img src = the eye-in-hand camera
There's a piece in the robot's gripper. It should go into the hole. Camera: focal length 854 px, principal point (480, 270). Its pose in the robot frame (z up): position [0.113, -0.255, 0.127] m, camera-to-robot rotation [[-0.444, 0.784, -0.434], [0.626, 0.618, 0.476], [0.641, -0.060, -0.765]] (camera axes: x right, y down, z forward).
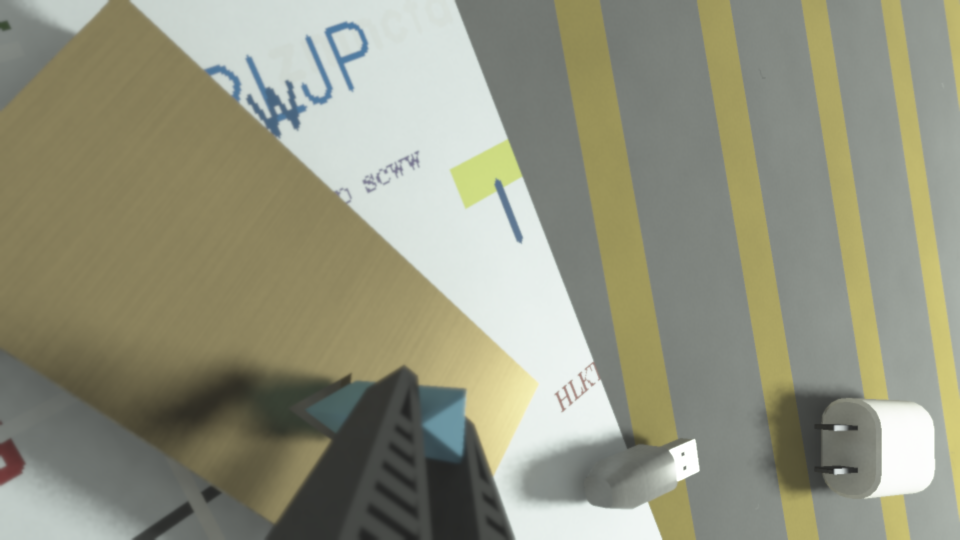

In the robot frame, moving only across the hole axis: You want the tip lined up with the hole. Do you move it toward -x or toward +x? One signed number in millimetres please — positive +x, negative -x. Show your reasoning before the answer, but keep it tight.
Move toward the bottom of the picture ≈ 0.0 mm, along [0.90, 0.44, 0.00]
Move away from the viewer ≈ -0.6 mm, along [-0.44, 0.90, 0.00]
x: 0.0 × 0.9 + -0.6 × -0.44 = 0.3 mm
So: +0.3
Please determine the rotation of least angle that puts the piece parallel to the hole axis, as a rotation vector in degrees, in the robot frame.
[0, 0, 0]
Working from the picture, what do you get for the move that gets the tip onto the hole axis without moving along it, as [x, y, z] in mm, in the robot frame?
[0.2, -0.5, 0.0]
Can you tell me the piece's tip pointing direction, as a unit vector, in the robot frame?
[0.00, 0.00, -1.00]
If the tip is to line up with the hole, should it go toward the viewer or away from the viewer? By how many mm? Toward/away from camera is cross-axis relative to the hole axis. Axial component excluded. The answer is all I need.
Toward, 0.6 mm
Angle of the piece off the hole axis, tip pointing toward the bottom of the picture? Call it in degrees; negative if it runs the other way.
0
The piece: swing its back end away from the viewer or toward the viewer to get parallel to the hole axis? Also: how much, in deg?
0°
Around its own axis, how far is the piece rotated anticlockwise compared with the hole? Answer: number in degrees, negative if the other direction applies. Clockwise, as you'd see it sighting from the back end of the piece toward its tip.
0
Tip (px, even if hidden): (335, 411)
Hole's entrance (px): (328, 410)
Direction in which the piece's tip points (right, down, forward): [-0.64, 0.06, 0.77]
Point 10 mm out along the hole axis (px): (359, 414)
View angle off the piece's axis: 31°
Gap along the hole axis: 1.2 mm
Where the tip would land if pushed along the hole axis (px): (331, 410)
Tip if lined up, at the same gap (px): (332, 410)
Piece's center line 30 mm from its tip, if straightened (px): (441, 424)
